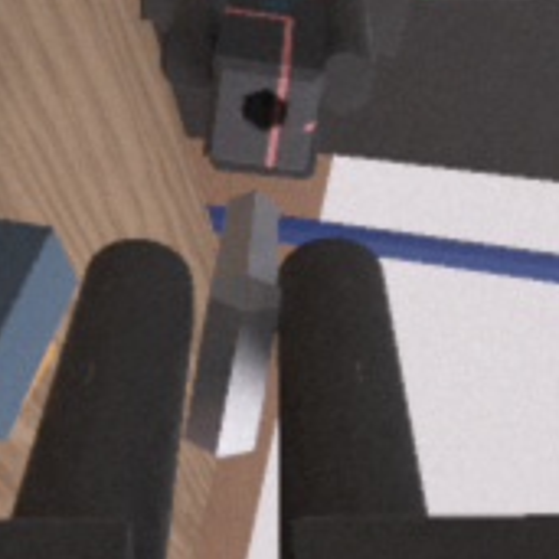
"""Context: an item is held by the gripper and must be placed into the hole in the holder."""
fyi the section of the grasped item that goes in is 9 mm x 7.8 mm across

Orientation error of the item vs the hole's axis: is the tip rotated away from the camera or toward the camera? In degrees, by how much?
Away, 19°
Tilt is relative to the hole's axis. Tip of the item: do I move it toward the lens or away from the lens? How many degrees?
Toward the lens, 19°
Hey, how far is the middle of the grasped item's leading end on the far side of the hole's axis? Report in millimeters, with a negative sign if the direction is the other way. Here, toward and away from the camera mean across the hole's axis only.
0
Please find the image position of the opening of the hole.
x=263, y=110
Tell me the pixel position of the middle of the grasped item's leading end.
x=251, y=215
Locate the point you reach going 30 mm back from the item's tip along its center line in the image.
x=240, y=306
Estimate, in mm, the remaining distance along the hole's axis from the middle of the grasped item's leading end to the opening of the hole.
30 mm
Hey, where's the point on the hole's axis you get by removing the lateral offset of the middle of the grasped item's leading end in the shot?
x=251, y=215
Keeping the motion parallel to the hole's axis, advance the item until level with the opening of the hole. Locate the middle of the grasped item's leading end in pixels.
x=263, y=110
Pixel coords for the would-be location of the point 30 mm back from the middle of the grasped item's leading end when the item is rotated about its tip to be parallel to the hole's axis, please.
x=232, y=377
